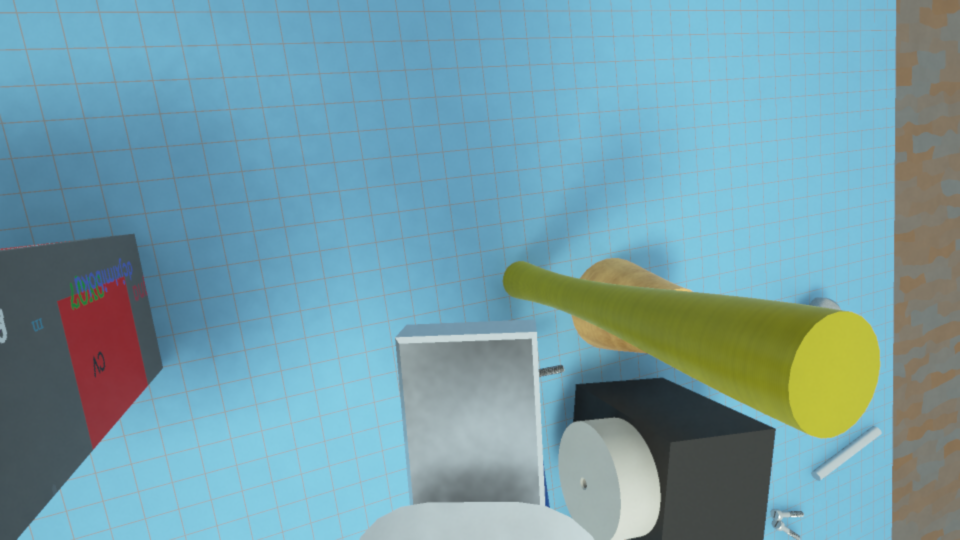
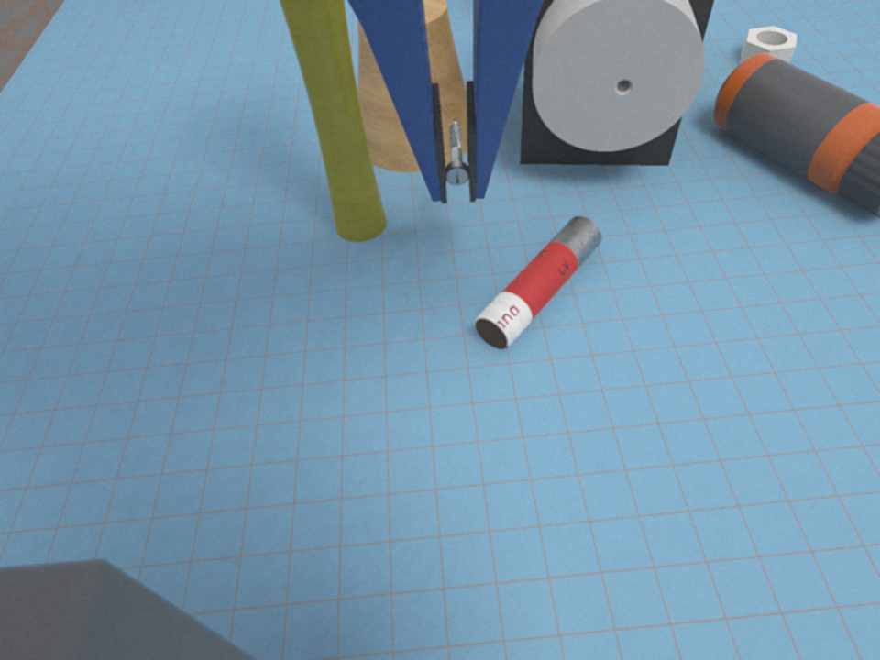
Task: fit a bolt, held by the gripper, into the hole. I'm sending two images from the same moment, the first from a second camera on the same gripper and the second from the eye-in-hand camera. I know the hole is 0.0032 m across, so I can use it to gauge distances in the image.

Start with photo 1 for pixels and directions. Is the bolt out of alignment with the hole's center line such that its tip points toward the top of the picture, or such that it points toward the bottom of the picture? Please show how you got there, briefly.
Tip at (562, 368)
10 mm back along its center line: (538, 373)
If it were straight, that would be at (538, 370)
The difference has a component of 3.1 px toward the bottom of the picture
At about 2.82 px/mm, that's 3.1 / 2.82 = 1.1 mm
Its back end leans asin(1.1 / 10) = 6° that way, so its tip points toward the top of the picture
Answer: Up
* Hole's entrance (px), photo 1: (583, 483)
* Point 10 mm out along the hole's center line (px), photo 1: (559, 487)
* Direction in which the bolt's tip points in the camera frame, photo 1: [0.94, -0.11, 0.34]
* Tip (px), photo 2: (454, 126)
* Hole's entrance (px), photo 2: (623, 87)
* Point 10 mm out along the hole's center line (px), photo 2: (627, 109)
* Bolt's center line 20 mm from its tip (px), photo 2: (457, 173)
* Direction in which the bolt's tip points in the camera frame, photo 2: [-0.01, -0.78, 0.63]
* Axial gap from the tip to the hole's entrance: 8.8 mm
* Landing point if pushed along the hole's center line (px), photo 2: (457, 107)
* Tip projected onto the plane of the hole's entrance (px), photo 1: (583, 367)
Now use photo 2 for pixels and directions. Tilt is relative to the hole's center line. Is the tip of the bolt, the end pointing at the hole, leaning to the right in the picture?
No
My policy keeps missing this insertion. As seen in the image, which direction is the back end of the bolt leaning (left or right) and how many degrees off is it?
Right, 7 degrees
